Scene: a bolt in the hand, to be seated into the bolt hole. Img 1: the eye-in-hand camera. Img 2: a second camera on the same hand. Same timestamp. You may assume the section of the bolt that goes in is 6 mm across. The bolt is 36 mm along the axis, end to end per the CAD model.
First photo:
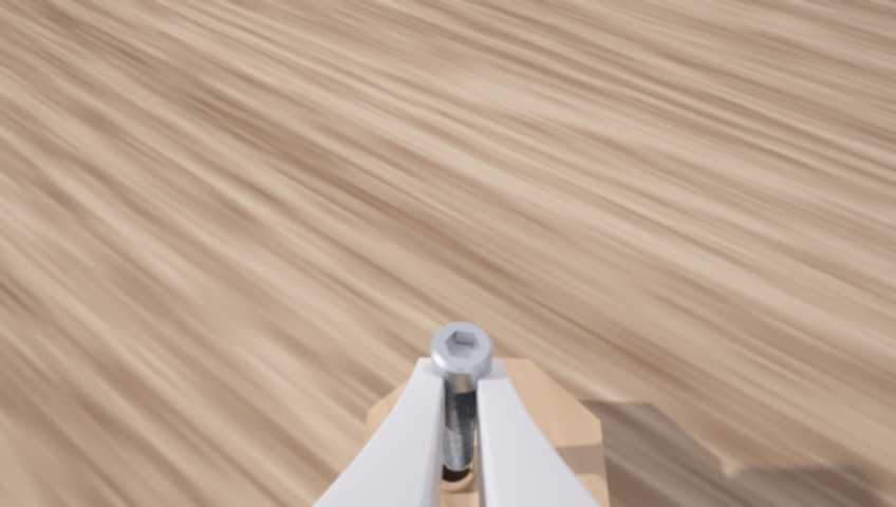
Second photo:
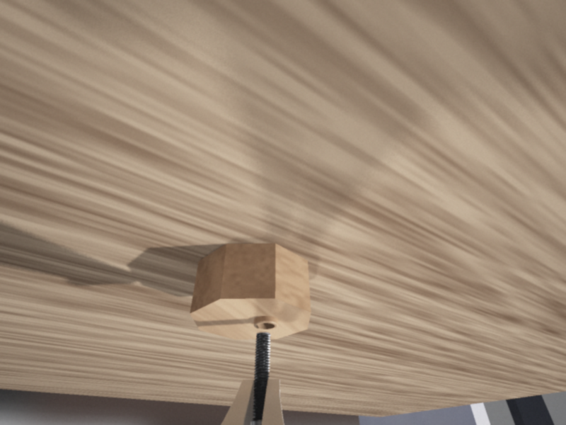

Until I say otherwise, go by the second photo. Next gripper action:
Swing the bolt's rear end 2 degrees toward the viewer, pivoting on its tip. Shift the bolt 0.9 mm to the right. Then guide it straight in.
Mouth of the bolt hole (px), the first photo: (452, 463)
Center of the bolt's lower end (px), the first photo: (457, 456)
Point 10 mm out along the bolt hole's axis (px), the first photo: (452, 439)
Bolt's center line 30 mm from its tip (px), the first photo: (461, 366)
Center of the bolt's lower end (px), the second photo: (263, 333)
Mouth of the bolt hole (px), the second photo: (265, 326)
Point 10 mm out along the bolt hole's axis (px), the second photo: (265, 351)
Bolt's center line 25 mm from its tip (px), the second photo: (260, 405)
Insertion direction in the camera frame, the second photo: [-0.02, -0.80, 0.60]
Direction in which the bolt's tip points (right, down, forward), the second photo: [0.00, -0.82, 0.57]
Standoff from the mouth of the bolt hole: 2.9 mm
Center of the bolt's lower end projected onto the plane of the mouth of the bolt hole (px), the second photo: (263, 326)
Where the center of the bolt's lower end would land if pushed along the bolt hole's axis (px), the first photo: (457, 462)

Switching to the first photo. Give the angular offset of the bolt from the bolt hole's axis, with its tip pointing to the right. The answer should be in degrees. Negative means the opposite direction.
-1
